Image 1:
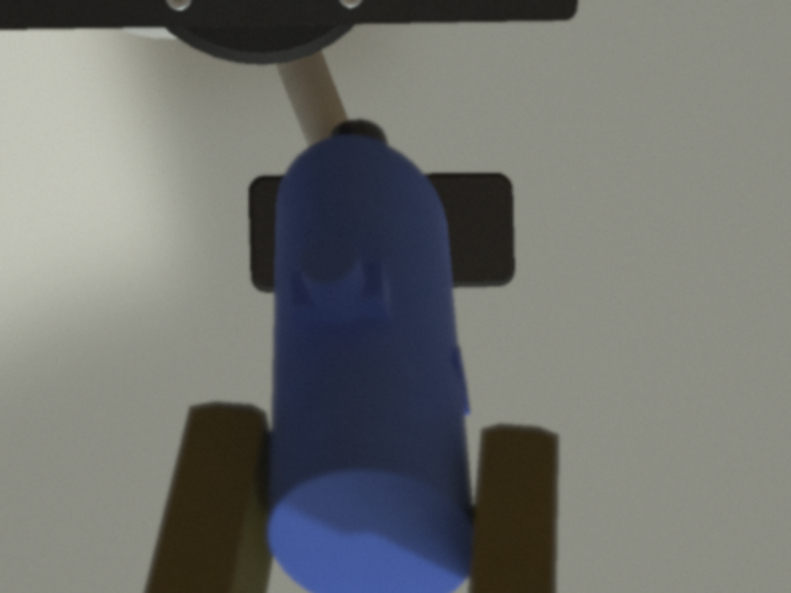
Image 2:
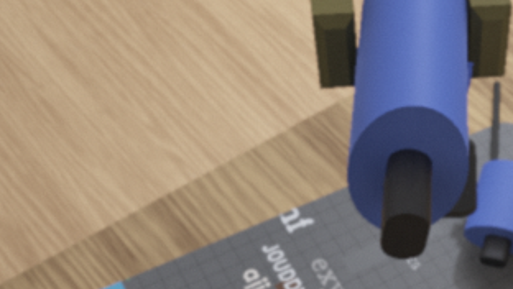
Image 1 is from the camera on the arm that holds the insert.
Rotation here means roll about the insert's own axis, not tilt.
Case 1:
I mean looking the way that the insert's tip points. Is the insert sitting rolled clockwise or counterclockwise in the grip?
Counterclockwise

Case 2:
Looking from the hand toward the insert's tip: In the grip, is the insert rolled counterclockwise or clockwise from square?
Counterclockwise

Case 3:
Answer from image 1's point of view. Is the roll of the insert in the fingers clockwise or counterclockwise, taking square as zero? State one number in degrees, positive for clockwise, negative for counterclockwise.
-7.7

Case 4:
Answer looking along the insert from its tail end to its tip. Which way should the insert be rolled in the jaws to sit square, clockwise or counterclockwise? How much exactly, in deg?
Clockwise, 7.7°
